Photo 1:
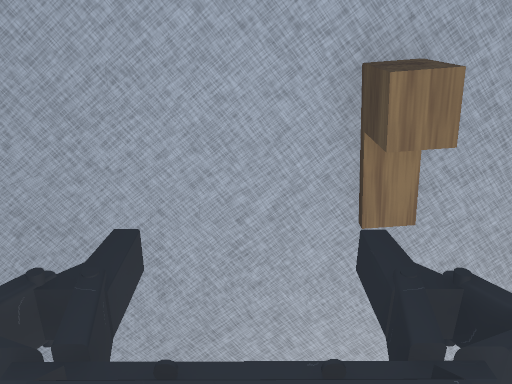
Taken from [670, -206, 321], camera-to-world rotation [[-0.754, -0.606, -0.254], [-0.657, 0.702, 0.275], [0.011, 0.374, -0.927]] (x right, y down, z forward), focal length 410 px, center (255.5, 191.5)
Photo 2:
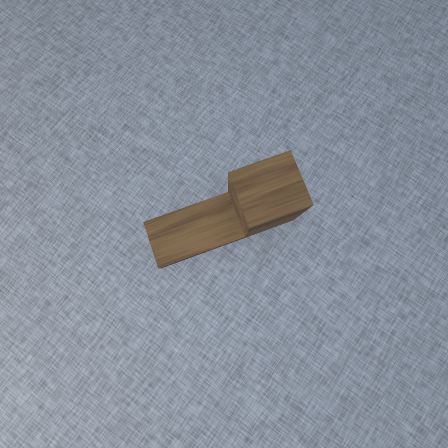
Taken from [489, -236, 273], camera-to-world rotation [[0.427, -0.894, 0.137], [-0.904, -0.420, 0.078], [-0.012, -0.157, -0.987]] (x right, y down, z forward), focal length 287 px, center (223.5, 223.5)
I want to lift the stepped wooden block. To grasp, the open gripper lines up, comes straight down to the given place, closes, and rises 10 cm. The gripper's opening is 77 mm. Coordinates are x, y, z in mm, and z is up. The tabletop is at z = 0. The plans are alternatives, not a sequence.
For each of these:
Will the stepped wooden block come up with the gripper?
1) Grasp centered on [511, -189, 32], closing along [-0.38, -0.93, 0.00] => No
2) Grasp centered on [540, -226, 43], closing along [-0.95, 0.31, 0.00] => No
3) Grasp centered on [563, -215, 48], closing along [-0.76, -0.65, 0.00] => No
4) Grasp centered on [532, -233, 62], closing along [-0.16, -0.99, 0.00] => No
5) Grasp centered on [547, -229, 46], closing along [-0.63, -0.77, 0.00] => Yes
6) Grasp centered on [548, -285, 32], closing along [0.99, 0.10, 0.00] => No
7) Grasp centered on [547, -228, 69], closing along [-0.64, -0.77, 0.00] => No
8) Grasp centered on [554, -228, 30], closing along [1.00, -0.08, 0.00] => No
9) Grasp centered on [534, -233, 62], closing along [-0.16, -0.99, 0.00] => No
